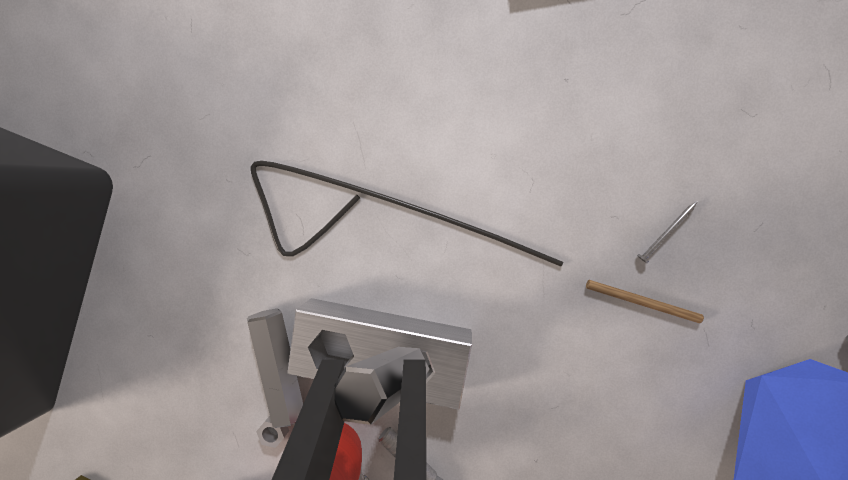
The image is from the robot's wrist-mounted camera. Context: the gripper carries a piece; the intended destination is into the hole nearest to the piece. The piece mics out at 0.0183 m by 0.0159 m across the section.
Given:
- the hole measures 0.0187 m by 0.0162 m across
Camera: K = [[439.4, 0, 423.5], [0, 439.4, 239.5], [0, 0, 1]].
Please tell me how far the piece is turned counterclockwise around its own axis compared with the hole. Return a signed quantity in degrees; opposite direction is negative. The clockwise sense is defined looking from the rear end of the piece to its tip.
9

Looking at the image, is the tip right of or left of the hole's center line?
left

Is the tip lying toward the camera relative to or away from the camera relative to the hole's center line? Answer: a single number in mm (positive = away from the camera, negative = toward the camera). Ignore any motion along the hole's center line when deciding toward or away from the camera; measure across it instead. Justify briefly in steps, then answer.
Tip at x=408, y=366, hole at x=412, y=368
Gap along the axis ≈ 11.9 mm
Pushed straight in, it lands at x=412, y=355
Its miss has a component of 12.0 px toward the camera
Scale that way ≈ 2.14 px/mm
Offset = 12.0 / 2.14 = 5.6 mm
Final answer: -5.6

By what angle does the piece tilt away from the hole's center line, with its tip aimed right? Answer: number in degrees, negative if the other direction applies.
13

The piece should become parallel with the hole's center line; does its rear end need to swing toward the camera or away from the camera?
away

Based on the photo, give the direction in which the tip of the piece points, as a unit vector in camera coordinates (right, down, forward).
[0.25, 0.12, 0.96]

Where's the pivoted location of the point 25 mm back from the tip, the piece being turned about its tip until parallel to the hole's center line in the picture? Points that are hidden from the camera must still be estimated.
x=399, y=395
